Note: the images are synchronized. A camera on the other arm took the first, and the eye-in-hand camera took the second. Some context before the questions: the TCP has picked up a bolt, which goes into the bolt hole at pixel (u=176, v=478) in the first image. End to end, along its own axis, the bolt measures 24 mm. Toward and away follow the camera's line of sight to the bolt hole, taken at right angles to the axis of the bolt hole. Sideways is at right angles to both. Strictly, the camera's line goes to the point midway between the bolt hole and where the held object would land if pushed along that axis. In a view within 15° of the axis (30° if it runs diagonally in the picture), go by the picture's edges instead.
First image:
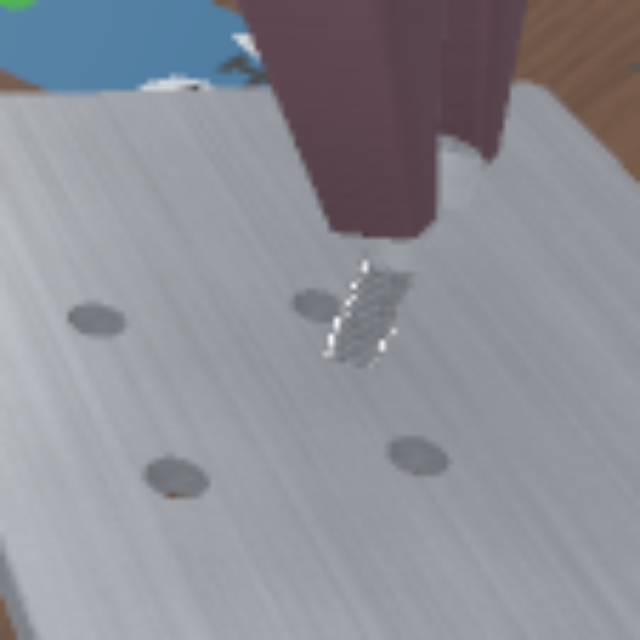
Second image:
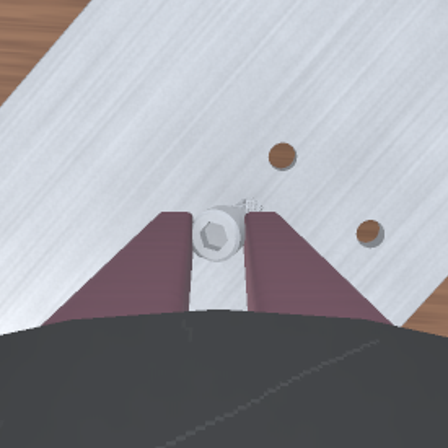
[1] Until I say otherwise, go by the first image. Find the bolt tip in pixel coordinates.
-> (349, 361)
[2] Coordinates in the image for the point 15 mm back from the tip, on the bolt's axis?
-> (405, 228)
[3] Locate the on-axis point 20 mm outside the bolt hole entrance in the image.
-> (216, 306)
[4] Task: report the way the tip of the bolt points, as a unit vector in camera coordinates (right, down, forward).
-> [-0.29, 0.84, 0.45]
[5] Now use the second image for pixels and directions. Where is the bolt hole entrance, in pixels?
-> (370, 234)
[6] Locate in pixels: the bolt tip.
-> (250, 210)
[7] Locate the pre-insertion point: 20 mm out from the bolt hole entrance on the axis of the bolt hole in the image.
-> (397, 262)
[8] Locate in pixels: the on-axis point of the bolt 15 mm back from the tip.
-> (229, 225)
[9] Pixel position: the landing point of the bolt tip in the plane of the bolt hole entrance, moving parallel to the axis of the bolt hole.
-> (250, 208)
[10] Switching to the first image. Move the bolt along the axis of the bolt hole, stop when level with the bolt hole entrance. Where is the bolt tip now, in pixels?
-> (345, 376)
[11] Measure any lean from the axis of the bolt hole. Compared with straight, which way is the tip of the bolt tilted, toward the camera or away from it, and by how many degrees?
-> Toward the camera, 15.8°
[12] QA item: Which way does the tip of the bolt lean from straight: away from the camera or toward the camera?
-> The tip leans 15.8° toward the camera.
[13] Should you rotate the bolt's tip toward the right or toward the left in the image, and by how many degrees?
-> Toward the right, 6.4°
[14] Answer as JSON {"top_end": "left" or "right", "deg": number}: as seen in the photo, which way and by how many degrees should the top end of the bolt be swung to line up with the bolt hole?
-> {"top_end": "left", "deg": 6.4}
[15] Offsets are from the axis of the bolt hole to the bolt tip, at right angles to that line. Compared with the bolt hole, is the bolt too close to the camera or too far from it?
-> Too far
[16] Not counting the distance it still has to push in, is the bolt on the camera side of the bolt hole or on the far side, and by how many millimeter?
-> On the far side, 23.5 mm.
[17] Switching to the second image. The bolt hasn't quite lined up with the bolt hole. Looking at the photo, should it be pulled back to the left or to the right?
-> It should be pulled back to the right.
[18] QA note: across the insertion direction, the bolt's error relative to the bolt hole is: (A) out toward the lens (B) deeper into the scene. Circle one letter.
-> A
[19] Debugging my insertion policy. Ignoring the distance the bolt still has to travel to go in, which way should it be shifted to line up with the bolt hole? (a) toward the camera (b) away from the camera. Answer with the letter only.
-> b
